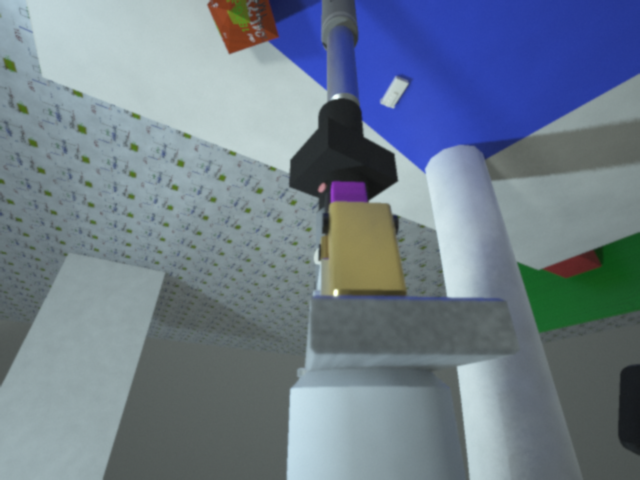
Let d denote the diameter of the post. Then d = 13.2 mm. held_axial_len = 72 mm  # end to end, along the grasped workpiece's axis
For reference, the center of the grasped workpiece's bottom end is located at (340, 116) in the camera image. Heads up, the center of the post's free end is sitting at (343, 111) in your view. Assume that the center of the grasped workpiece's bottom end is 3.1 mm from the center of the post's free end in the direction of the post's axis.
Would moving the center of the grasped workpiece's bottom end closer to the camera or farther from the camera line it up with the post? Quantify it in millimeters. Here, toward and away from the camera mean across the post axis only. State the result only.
0 mm
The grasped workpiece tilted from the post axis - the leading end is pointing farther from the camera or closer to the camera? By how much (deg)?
6° closer
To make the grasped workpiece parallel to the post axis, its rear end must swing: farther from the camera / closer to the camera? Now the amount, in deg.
6° closer
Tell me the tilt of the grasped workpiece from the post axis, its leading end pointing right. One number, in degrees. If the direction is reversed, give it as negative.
0
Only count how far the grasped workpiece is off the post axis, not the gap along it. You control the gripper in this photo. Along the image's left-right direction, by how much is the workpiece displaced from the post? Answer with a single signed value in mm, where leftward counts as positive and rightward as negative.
+2 mm
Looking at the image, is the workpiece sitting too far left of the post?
Yes
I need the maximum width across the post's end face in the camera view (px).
23
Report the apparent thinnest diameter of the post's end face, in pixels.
20
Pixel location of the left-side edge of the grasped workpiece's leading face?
(318, 117)
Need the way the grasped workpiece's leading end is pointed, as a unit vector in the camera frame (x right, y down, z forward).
[0.00, -0.90, 0.43]
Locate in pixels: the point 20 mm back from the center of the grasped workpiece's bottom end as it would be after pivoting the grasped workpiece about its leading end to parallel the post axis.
(341, 151)
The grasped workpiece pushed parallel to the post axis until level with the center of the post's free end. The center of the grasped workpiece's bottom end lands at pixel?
(339, 110)
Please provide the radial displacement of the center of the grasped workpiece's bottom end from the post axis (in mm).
2
